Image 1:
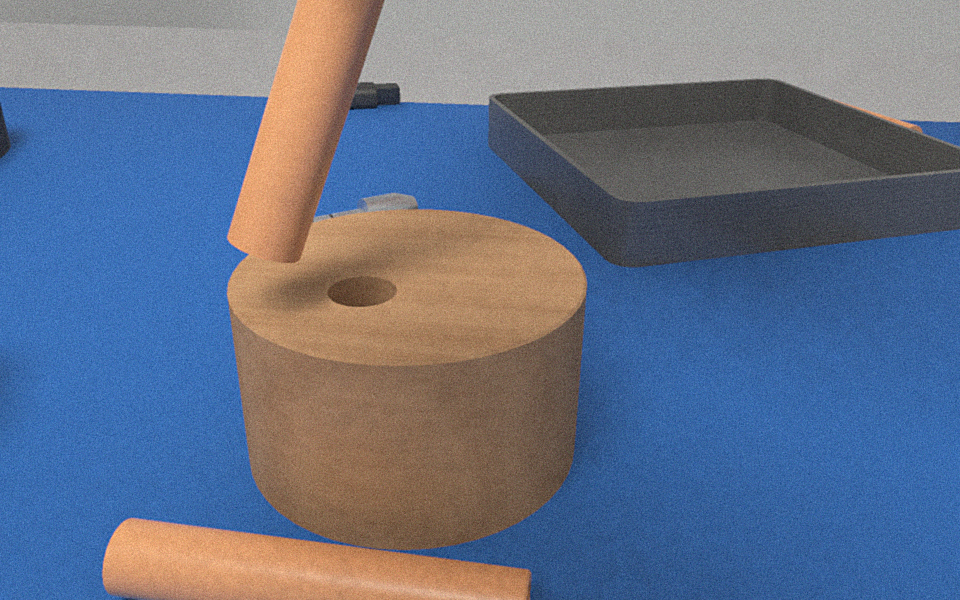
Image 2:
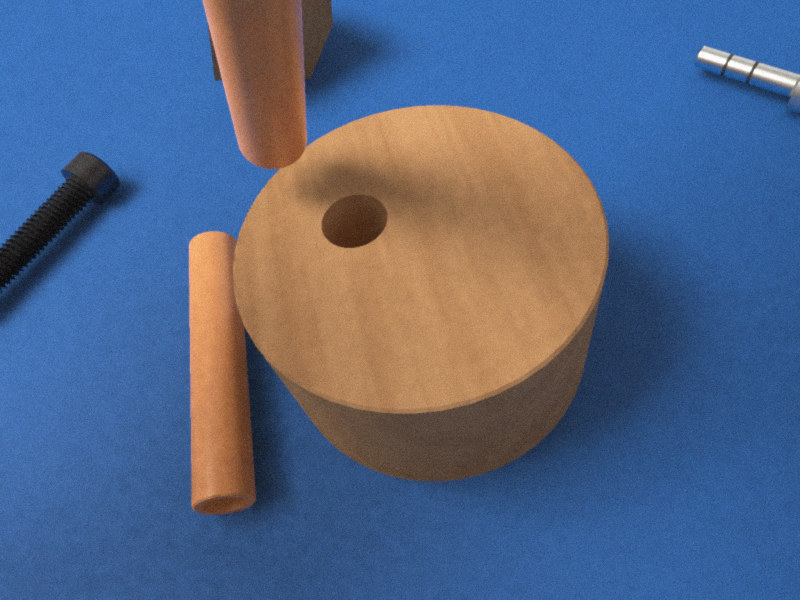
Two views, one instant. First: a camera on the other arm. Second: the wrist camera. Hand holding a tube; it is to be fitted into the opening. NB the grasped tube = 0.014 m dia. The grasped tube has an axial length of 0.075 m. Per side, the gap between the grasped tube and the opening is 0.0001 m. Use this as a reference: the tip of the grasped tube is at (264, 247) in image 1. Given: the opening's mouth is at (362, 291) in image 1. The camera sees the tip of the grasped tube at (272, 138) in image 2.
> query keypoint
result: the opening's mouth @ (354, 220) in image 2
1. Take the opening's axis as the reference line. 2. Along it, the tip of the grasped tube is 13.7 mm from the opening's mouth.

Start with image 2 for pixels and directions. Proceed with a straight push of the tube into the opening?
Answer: Not yet. Swing the tube's tail end 9° left and 20° to the far side, pivoting on its tip. Move the tube 9.6 mm right and 16.5 mm to the near side. Then slide it straight in.
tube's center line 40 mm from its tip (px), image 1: (329, 39)
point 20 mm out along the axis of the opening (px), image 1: (357, 199)
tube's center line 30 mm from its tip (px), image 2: (258, 41)
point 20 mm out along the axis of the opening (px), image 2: (331, 152)
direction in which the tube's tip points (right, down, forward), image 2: [-0.12, 0.28, 0.95]
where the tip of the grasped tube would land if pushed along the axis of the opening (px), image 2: (292, 183)
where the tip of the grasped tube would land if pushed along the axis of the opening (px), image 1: (271, 311)
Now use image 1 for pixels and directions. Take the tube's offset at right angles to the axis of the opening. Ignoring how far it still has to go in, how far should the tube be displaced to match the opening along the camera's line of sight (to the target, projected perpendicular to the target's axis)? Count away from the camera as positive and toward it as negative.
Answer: +5.9 mm
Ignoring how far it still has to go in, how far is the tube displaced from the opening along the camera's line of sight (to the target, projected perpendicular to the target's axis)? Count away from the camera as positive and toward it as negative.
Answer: -5.9 mm
